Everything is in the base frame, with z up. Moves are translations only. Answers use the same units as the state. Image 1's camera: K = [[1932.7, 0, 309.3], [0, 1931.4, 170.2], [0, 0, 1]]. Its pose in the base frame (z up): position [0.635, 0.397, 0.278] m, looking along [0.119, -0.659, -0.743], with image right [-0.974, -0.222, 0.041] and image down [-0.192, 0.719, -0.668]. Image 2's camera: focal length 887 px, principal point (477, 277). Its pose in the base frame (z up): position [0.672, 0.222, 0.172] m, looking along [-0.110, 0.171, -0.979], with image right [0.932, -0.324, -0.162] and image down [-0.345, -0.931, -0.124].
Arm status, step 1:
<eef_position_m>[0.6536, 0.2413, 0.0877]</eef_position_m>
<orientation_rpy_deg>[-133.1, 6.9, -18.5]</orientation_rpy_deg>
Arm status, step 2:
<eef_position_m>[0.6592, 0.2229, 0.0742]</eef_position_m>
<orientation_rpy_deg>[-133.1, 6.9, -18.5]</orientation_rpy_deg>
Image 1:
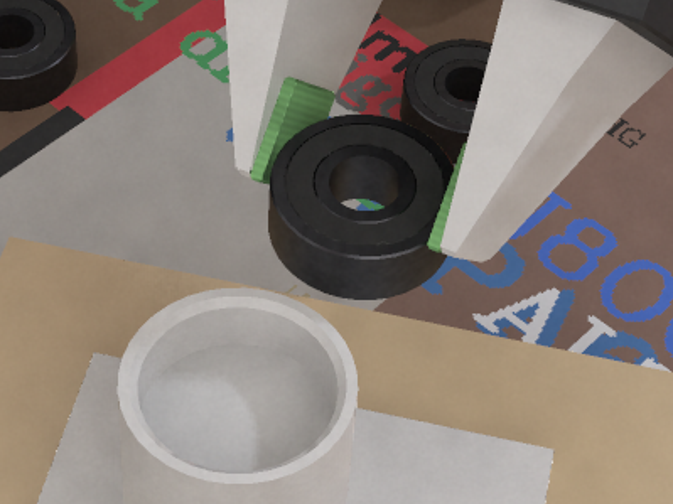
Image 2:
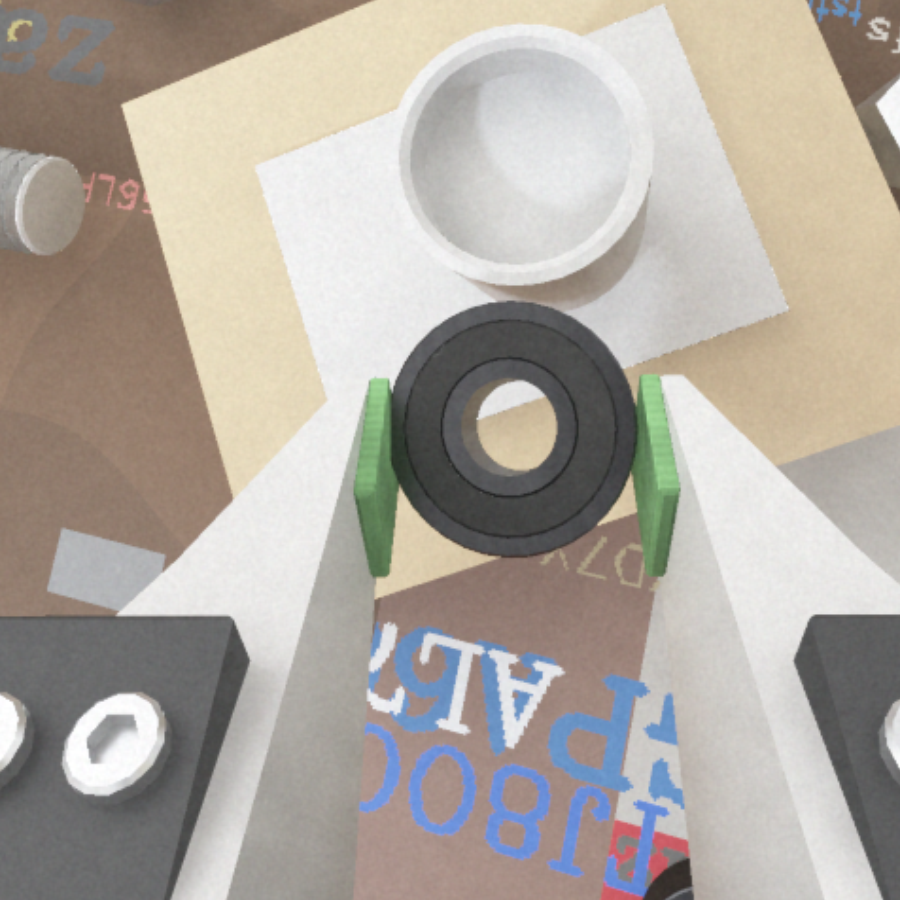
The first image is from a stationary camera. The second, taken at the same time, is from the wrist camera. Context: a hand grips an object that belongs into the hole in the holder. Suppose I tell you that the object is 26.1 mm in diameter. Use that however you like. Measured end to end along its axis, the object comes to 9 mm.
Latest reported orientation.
[-133.1, 6.9, -18.5]
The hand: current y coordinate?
0.2229 m
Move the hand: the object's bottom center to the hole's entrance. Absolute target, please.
[0.6693, 0.2529, 0.0737]
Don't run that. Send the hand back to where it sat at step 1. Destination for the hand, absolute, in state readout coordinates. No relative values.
[0.6536, 0.2413, 0.0877]
